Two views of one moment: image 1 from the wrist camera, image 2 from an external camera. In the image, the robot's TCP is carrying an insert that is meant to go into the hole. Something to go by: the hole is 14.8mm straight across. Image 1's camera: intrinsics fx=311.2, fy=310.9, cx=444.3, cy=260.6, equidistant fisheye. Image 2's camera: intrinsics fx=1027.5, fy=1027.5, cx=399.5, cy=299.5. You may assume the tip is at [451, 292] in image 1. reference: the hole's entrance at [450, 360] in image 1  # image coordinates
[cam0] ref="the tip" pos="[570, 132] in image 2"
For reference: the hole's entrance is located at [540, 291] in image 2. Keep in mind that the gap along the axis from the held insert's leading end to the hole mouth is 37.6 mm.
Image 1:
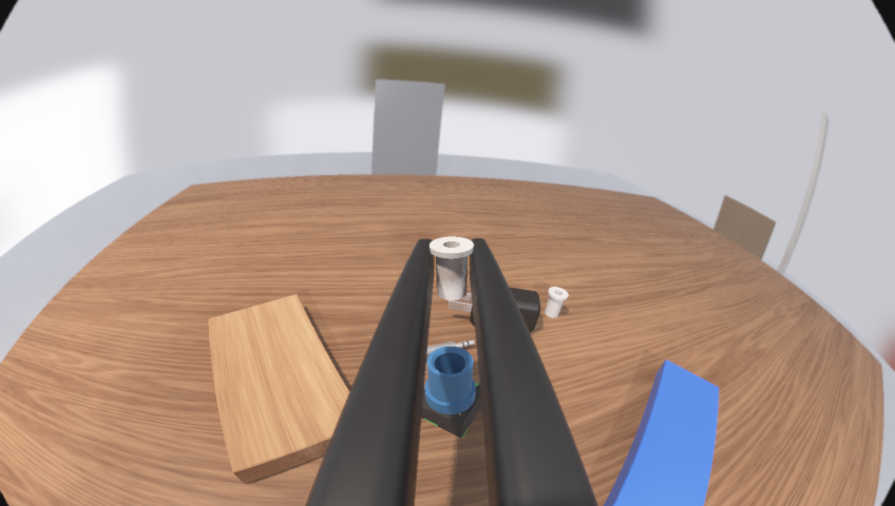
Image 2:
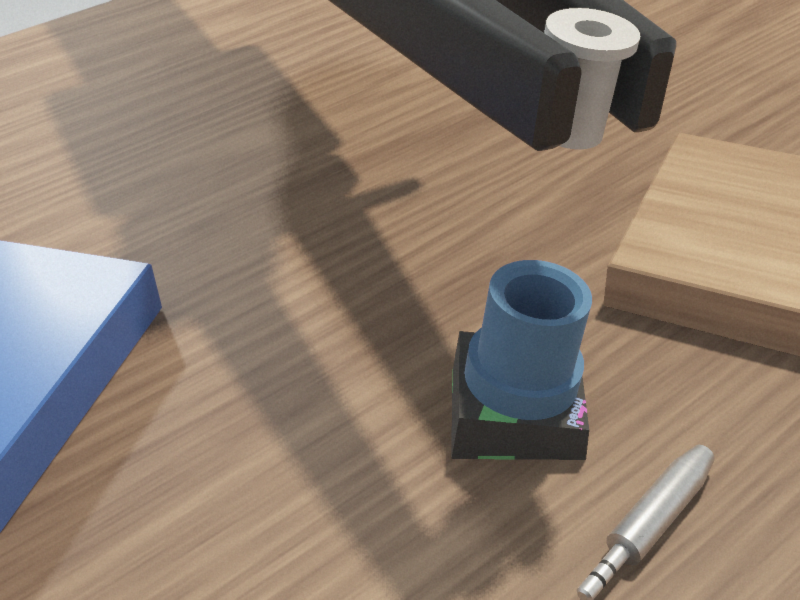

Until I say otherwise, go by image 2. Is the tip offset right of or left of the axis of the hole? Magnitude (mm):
left, 1.1 mm

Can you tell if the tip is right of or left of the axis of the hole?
left

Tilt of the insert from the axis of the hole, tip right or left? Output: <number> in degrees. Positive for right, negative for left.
0
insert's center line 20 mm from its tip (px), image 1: [451, 245]
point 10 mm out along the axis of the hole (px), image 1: [450, 344]
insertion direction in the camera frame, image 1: [0.02, 0.91, 0.42]
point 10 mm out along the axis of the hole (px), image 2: [549, 253]
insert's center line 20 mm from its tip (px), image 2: [592, 29]
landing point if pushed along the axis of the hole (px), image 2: [535, 290]
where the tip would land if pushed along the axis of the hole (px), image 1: [452, 361]
